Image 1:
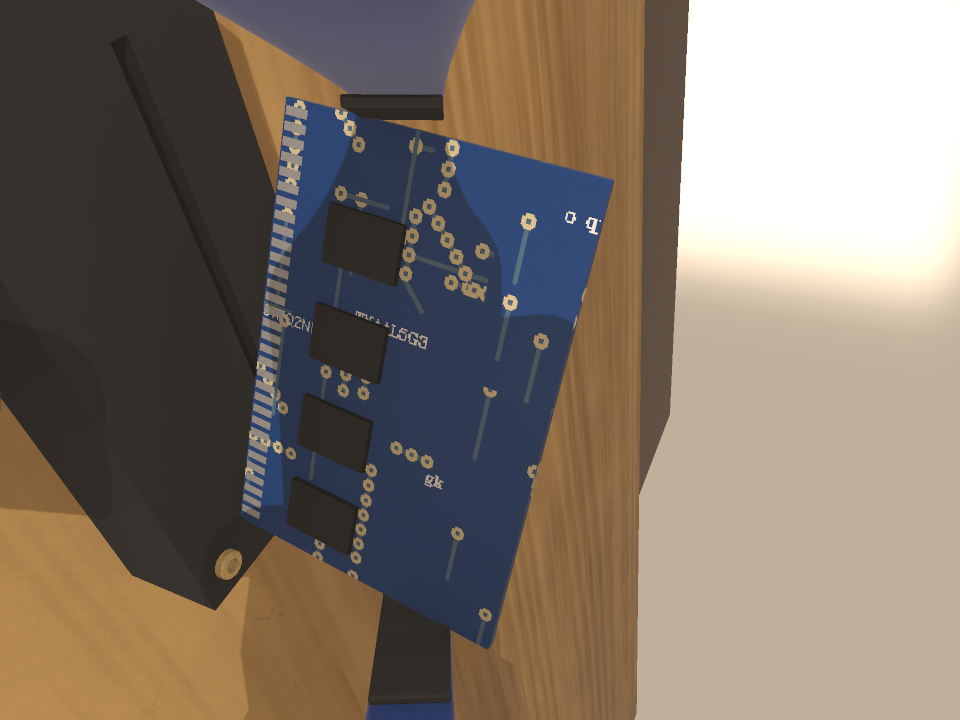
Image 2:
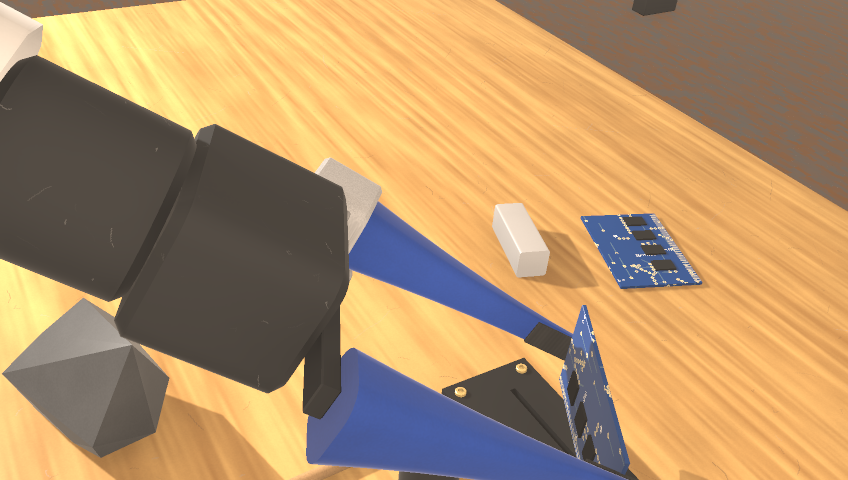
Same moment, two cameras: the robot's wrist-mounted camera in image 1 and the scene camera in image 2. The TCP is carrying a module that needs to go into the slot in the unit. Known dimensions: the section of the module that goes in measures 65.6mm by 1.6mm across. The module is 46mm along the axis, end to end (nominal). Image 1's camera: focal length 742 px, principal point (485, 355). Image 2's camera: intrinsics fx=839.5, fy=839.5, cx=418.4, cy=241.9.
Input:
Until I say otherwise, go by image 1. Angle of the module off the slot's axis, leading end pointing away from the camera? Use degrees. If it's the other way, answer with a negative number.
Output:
-2
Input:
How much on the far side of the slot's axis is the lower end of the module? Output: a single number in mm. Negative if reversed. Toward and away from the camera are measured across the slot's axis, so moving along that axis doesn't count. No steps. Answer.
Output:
5.3
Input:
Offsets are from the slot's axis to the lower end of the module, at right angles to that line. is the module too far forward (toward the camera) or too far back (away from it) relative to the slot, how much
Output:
too far back, 5.3 mm
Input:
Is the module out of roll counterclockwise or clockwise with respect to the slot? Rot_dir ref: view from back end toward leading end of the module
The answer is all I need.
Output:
clockwise
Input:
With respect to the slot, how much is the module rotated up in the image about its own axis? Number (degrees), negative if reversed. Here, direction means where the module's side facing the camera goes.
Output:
26
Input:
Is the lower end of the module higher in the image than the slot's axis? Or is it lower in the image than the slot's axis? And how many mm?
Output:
lower, 5.7 mm
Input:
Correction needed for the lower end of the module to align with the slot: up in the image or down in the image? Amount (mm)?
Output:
up, 5.7 mm
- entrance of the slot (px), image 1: (219, 277)
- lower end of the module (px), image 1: (263, 326)
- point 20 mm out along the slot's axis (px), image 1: (333, 299)
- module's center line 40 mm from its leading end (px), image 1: (501, 423)
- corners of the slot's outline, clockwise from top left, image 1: (111, 44), (128, 37), (291, 432), (282, 442)
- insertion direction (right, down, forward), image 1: [-0.90, -0.18, 0.40]
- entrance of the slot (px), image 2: (562, 445)
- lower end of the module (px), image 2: (577, 450)
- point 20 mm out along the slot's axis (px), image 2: (571, 409)
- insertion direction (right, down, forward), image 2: [-0.07, 0.81, 0.58]
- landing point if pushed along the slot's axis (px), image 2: (574, 459)
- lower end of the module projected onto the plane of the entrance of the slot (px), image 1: (237, 320)
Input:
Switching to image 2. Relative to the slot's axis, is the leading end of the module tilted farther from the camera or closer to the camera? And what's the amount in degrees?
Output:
farther, 8°
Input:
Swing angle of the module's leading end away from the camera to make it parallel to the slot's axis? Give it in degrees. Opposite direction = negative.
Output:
-8
